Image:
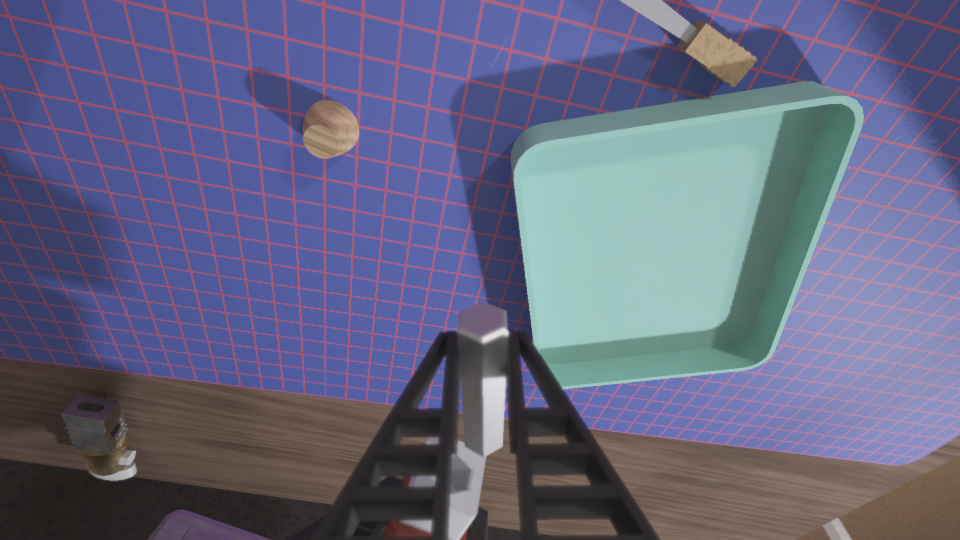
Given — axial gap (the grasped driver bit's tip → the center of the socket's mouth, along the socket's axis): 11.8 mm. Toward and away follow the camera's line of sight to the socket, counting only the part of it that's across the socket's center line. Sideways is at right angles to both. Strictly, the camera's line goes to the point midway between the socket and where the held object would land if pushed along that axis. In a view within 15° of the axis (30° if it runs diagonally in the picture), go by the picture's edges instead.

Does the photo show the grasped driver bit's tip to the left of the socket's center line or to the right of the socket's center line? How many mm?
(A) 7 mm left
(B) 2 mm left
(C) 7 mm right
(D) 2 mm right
D
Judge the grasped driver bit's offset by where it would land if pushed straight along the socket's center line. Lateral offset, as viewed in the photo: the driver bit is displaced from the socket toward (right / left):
Right
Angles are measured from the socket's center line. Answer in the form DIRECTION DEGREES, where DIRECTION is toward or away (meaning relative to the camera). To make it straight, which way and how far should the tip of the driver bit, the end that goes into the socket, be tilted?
toward 14
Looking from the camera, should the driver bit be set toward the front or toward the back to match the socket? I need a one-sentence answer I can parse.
It should be set toward the front.
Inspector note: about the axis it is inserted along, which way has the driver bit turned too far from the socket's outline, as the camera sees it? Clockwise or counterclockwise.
counterclockwise
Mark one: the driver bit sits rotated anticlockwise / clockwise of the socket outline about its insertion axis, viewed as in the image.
anticlockwise
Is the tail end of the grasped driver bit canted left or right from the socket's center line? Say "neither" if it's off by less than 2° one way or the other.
Left
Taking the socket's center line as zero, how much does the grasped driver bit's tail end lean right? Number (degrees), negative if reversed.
-16
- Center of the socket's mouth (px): (451, 471)
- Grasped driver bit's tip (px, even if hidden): (483, 437)
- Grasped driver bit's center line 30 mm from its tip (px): (482, 348)
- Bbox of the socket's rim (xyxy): [431, 452, 471, 491]
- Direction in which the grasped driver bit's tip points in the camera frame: [0.01, 0.77, 0.64]
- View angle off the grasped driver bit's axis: 29°
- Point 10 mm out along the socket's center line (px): (465, 446)
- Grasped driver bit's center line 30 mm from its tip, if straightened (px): (540, 343)
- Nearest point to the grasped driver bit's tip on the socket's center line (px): (468, 441)
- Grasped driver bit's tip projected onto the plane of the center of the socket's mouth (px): (466, 466)
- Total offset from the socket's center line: 4 mm
